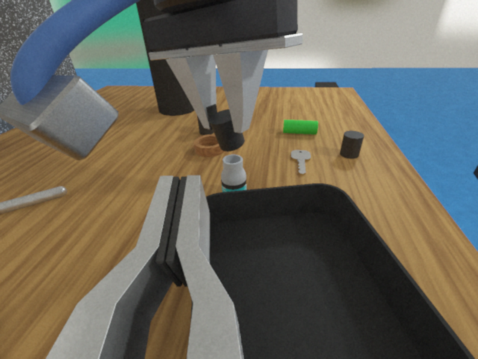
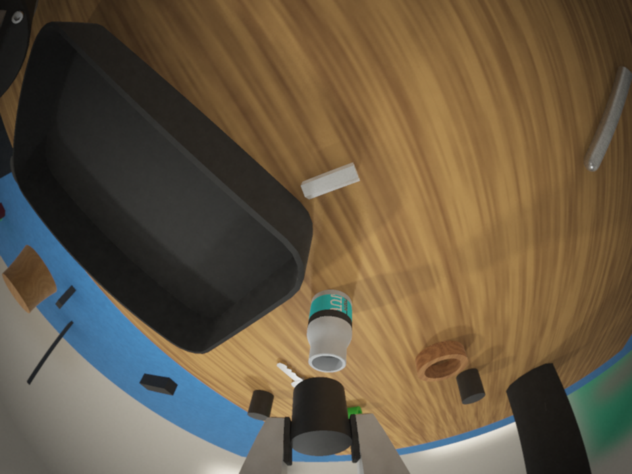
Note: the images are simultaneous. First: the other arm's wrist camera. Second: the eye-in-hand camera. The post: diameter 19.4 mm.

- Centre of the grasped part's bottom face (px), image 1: (232, 143)
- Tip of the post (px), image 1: (232, 159)
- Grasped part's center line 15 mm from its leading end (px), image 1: (227, 129)
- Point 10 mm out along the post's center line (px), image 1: (232, 149)
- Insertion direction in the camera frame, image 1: [0.03, 0.83, 0.56]
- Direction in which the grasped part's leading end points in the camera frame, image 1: [0.27, 0.72, 0.64]
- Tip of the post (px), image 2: (327, 363)
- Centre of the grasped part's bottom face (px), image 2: (319, 392)
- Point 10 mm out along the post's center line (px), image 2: (325, 380)
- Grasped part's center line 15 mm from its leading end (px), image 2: (320, 418)
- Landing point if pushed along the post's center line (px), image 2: (322, 361)
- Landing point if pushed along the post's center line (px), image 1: (233, 160)

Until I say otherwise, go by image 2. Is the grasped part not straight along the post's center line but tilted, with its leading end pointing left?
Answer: Yes

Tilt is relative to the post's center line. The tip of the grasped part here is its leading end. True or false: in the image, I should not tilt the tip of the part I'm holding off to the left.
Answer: True

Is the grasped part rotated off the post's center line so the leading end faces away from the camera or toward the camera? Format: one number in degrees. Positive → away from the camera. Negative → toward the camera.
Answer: 14

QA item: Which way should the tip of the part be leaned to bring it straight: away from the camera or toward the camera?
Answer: The tip should be leaned 14° toward the camera.

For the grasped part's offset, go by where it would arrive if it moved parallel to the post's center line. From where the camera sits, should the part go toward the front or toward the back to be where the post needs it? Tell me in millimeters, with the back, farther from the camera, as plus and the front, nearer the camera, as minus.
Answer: +2.2 mm

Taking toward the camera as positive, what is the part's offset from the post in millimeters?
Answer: 2.2 mm
